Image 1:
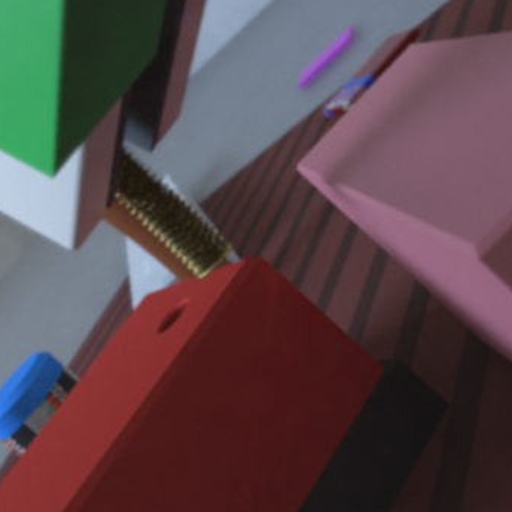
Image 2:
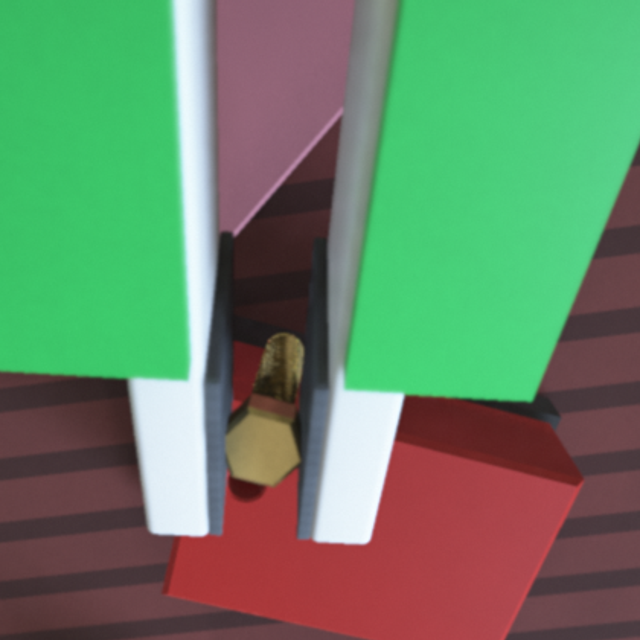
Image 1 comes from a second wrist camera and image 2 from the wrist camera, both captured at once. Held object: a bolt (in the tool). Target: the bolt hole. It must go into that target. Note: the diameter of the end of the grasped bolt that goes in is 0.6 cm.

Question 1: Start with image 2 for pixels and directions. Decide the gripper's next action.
Tilt the bolt's back end 3° to the right, pivoting on its tip. Move the bolt 4.1 mm to the left and 26.3 mm away from the viewer. Then guide it straight in.
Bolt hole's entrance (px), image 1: (172, 316)
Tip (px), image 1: (216, 262)
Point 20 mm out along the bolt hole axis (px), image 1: (75, 229)
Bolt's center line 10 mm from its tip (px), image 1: (157, 205)
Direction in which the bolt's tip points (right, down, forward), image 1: [0.72, 0.70, 0.03]
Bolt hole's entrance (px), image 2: (245, 483)
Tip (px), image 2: (284, 351)
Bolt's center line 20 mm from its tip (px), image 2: (271, 404)
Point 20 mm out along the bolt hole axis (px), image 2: (238, 544)
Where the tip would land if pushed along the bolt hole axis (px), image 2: (285, 338)
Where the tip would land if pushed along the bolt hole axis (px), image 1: (253, 295)

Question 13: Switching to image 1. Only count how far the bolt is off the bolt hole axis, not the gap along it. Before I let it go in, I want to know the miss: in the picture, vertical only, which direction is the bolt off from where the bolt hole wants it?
Up

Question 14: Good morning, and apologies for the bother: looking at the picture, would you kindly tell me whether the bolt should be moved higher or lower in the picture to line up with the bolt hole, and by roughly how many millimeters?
Lower, by 9.4 mm
